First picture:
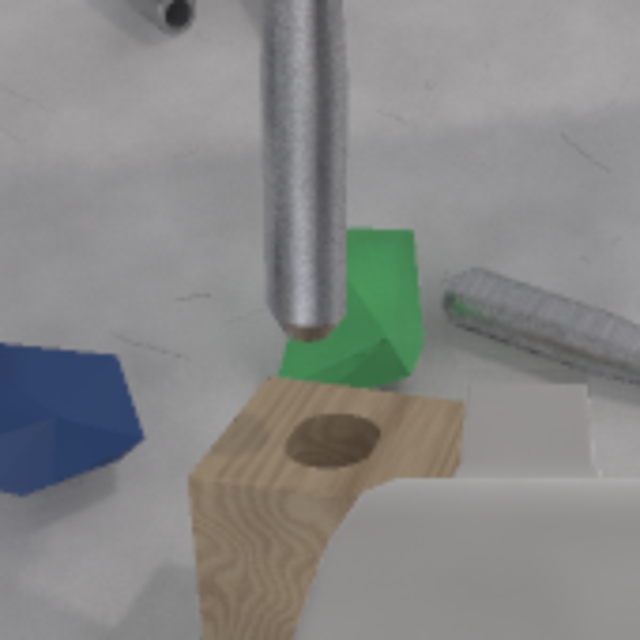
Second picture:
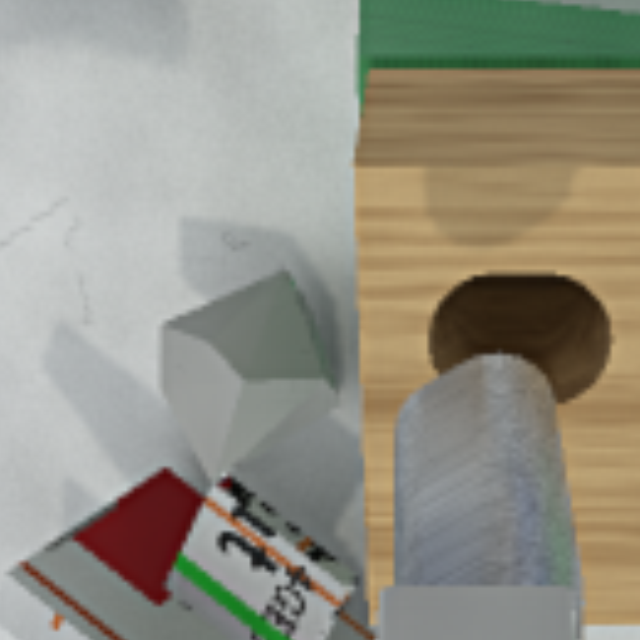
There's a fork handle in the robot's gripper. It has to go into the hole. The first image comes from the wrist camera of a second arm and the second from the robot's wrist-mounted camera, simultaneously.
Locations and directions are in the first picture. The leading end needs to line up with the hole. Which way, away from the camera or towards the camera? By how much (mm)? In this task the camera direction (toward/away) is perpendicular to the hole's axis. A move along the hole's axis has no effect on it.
4 mm away
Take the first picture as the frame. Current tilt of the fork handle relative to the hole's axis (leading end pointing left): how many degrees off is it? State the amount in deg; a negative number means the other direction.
1
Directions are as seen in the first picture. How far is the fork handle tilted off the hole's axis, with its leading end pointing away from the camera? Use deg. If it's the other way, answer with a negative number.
-1
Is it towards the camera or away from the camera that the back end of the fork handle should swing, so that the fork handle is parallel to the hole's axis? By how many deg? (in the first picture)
1° towards
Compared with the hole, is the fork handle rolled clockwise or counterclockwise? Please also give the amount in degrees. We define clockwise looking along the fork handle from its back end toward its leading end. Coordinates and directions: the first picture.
31° counterclockwise
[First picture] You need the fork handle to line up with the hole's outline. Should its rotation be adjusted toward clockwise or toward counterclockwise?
It should be adjusted toward clockwise.
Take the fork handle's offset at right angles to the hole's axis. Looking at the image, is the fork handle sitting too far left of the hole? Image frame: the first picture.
Yes
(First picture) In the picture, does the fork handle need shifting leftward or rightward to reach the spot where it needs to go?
It needs shifting rightward.
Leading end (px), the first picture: (305, 330)
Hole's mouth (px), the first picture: (332, 439)
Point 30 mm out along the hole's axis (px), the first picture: (329, 275)
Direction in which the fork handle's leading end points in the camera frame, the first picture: [-0.08, 0.87, 0.49]
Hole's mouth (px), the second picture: (519, 341)
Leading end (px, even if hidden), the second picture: (473, 403)
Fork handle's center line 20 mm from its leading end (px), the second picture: (480, 499)
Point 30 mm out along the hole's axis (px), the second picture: (525, 462)
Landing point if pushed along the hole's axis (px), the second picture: (473, 318)
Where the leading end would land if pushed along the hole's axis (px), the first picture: (309, 451)
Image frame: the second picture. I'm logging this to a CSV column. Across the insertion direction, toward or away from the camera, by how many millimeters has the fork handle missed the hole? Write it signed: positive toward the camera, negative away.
3
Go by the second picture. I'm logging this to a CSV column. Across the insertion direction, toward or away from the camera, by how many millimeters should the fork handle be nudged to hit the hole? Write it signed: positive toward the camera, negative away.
-3
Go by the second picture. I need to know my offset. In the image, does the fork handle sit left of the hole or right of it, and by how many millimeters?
Left of it, 5 mm
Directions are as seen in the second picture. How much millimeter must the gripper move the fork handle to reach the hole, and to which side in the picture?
5 mm to the right
